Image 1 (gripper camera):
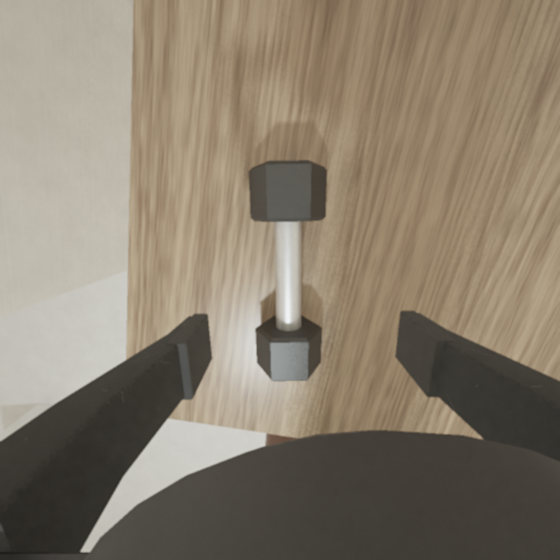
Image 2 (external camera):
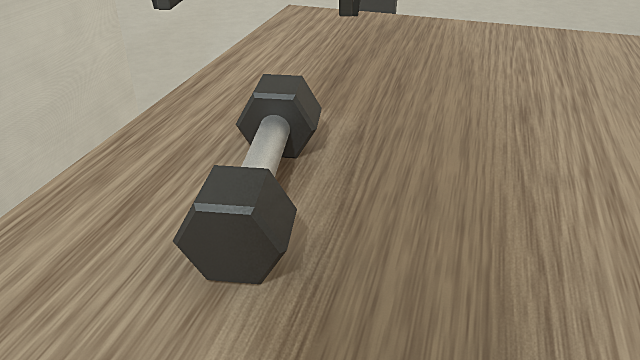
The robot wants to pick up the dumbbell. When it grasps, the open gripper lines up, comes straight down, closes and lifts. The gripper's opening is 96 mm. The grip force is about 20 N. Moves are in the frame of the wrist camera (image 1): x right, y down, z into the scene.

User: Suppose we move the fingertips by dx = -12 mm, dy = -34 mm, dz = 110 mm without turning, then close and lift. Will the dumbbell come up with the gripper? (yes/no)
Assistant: yes

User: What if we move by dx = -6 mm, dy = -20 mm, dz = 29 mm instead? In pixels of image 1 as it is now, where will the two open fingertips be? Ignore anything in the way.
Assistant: (214, 294) and (366, 292)

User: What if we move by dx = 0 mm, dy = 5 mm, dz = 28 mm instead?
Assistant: (223, 335) and (375, 333)

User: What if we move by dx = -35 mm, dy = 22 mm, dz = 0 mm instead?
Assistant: (142, 379) and (328, 377)
